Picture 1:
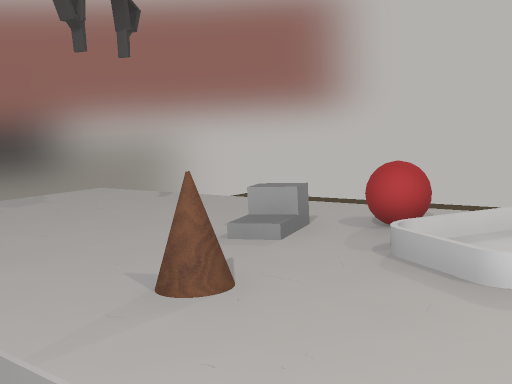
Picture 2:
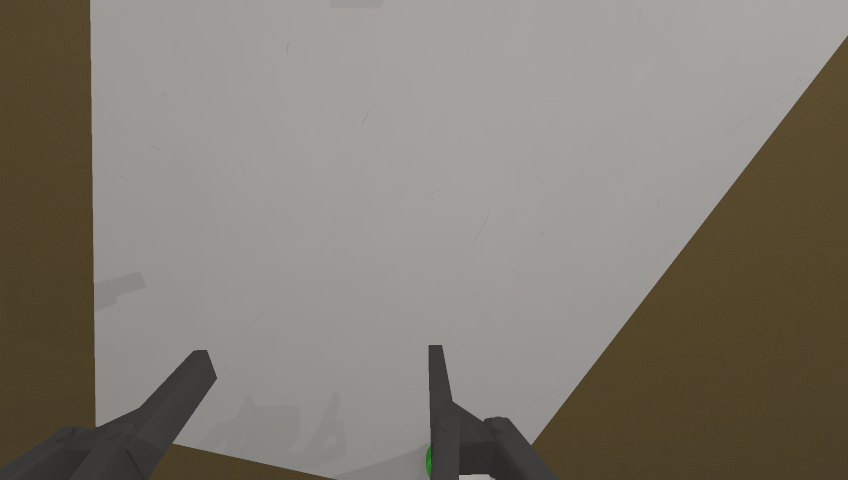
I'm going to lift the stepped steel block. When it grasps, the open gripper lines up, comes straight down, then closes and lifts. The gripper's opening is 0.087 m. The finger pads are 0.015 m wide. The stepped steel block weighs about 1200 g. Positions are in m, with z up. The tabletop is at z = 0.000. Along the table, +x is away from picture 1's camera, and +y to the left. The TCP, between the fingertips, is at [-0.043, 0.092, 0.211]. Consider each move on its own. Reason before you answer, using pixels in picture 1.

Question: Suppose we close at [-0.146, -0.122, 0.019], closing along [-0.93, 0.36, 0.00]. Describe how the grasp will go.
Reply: Open fingertips: [273, 215] and [298, 204]
Their height above the table: 0.019 m
Way in: clear.
The fingers overlap it by 0.028 m from their tips.
Width at the pads: 0.037 m
Once gripped, the pads press on it head-on.
Weight: about 1200 g
Center of mass: [273, 212], 0.018 m horizontally from the middle of where it's gripped
The pads can hold that.
Answer: It's held firmly, and lifts cleanly.

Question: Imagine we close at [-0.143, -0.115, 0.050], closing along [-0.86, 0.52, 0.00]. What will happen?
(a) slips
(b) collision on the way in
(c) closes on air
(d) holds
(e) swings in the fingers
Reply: Open fingertips: [258, 186] and [296, 177]
Their height above the table: 0.050 m
Way in: clear.
Between the pads: nothing. They close 0.003 m short of it.
Answer: c

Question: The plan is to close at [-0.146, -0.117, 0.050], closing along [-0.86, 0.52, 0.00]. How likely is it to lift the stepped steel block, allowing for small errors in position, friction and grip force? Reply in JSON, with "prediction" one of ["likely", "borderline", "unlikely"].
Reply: Open fingertips: [260, 186] and [298, 177]
Their height above the table: 0.050 m
Way in: clear.
Between the pads: nothing. They close 0.003 m short of it.
Answer: {"prediction": "unlikely"}

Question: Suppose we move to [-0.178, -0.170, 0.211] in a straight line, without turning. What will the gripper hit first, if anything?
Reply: Path of the gripper's tip: [103, 54] to [326, 27]
Height above the table: 0.211 m to 0.211 m
Nothing is in the way.
Answer: Nothing

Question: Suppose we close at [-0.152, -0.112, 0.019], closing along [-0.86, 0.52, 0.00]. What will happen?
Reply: Open fingertips: [257, 217] and [296, 205]
Their height above the table: 0.019 m
Way in: clear.
The fingers overlap it by 0.028 m from their tips.
Width at the pads: 0.039 m
Once gripped, the pads press on it about 5° from head-on.
Weight: about 1200 g
Center of mass: [273, 212], 0.016 m horizontally from the middle of where it's gripped
The pads can hold that.
Answer: It's held firmly, and lifts cleanly.

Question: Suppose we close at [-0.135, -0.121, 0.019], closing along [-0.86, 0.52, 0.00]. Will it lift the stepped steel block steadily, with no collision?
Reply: Open fingertips: [265, 213] and [302, 202]
Their height above the table: 0.019 m
Way in: clear.
The fingers overlap it by 0.027 m from their tips.
Width at the pads: 0.039 m
Once gripped, the pads press on it about 5° from head-on.
Weight: about 1200 g
Center of mass: [273, 212], 0.016 m horizontally from the middle of where it's gripped
The pads can hold that.
Answer: Yes.
